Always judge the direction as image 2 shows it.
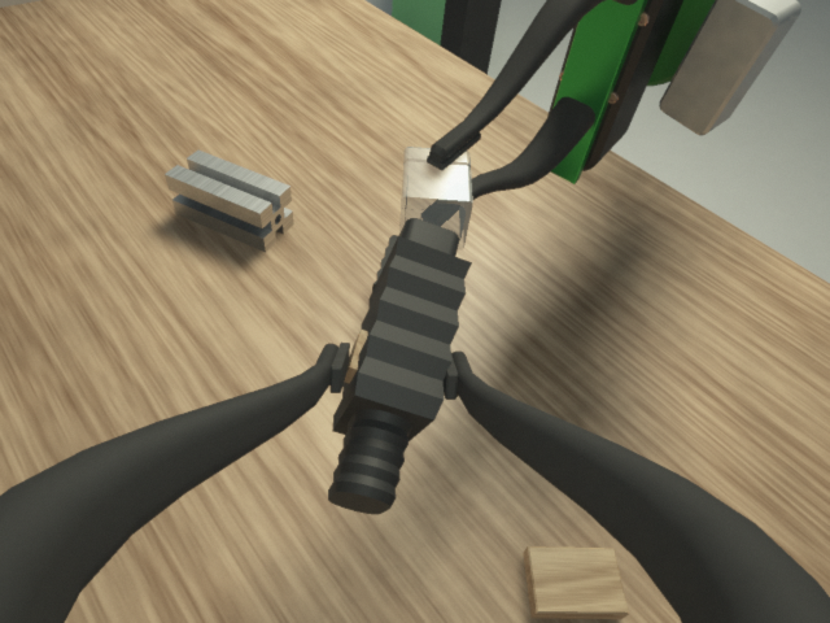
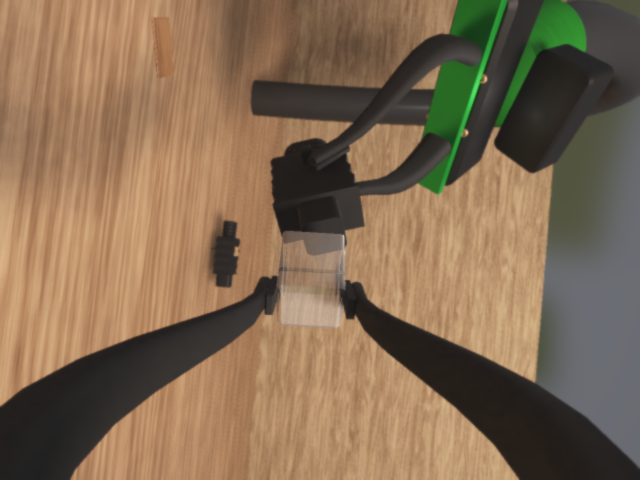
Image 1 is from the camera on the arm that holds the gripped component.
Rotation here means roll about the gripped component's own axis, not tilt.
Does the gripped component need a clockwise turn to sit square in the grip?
Yes
